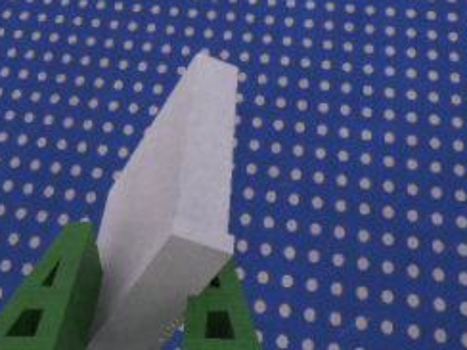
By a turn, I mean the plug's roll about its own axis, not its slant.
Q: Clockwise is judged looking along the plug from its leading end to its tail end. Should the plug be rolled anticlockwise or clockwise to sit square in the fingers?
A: Clockwise
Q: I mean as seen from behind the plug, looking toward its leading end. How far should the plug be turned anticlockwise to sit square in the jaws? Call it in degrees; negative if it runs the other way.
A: 28
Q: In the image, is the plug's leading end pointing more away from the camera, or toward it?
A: Away
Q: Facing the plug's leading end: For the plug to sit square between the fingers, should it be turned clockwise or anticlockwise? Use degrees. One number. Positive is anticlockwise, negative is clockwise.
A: -28
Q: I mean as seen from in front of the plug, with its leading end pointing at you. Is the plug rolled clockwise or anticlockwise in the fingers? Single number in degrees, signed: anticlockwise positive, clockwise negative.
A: 28
